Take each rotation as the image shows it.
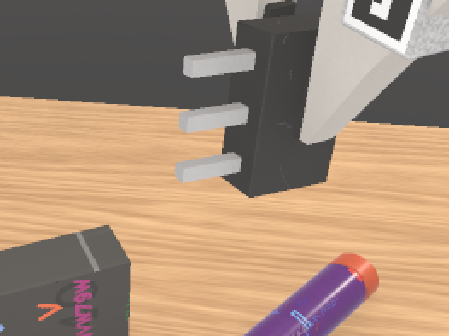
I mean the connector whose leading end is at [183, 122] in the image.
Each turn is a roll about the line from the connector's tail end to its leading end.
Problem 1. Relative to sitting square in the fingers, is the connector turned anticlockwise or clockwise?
anticlockwise
